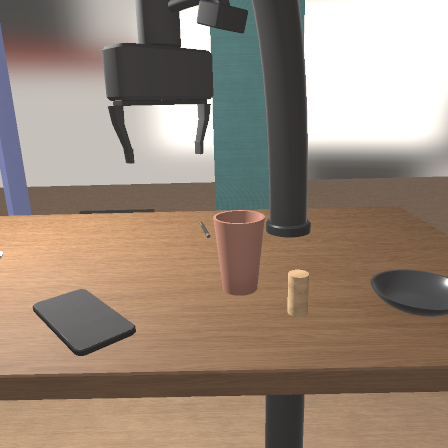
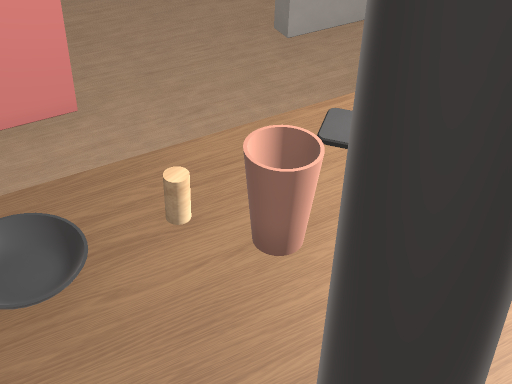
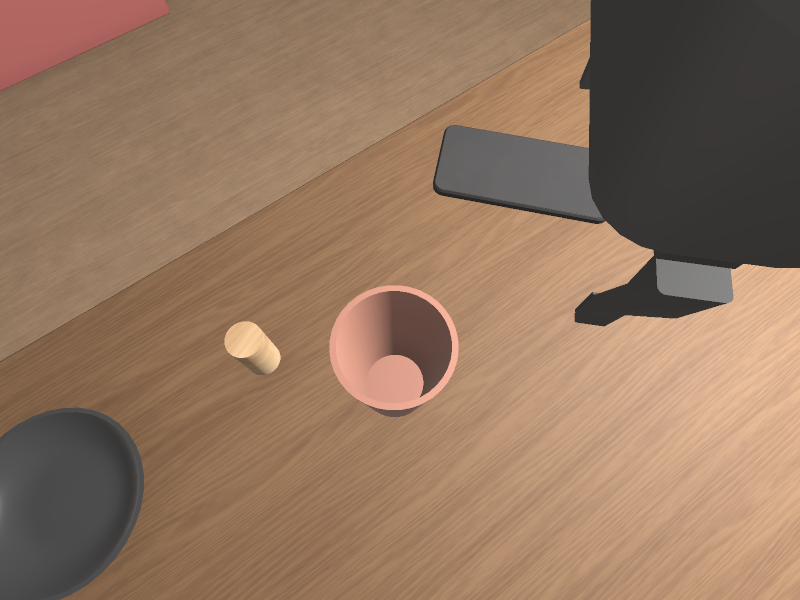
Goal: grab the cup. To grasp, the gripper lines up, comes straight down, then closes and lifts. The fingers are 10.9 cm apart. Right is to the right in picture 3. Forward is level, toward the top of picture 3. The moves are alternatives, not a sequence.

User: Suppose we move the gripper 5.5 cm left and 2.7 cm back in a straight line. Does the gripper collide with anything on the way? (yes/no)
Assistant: no

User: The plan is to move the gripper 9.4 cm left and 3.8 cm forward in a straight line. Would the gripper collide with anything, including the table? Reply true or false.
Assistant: false

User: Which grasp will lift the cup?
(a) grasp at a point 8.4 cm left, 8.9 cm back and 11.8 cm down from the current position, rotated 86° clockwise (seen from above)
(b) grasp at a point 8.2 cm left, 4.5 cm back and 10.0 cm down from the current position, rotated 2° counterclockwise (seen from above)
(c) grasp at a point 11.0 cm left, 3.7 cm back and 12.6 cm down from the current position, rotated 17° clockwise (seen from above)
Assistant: (b)

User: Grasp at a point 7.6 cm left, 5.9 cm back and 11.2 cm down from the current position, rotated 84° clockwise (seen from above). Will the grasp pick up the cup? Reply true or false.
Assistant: true

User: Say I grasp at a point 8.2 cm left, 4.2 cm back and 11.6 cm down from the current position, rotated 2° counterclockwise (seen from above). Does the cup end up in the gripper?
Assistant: Yes.

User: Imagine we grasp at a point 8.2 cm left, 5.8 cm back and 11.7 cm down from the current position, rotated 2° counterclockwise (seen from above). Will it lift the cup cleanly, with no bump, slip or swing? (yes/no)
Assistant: yes

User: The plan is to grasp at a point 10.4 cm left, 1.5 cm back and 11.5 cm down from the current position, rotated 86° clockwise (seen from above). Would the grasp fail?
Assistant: Yes

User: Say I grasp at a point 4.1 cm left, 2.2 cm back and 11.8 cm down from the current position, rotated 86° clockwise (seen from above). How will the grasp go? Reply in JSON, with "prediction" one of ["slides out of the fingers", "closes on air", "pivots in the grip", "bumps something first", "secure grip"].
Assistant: {"prediction": "bumps something first"}

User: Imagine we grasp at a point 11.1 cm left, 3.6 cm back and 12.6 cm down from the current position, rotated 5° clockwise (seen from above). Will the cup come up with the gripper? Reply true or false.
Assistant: false

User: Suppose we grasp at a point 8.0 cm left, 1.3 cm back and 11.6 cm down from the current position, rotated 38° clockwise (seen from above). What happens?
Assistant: A finger hits the cup on the way in.

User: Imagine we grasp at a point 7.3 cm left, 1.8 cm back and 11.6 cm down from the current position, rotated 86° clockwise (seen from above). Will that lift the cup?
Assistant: No.
